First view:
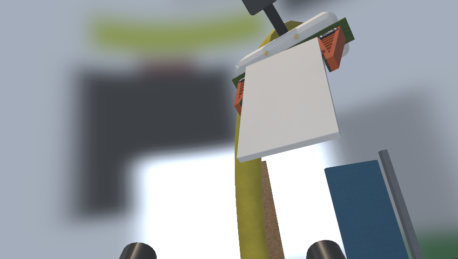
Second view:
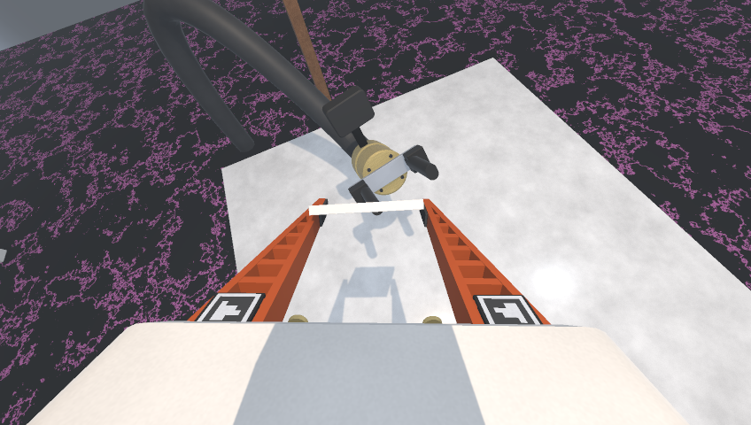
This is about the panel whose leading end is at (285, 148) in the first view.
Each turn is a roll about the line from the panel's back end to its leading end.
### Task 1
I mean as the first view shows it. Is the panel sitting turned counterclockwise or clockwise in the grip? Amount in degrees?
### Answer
Clockwise, 3 degrees
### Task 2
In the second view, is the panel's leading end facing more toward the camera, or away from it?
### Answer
Away
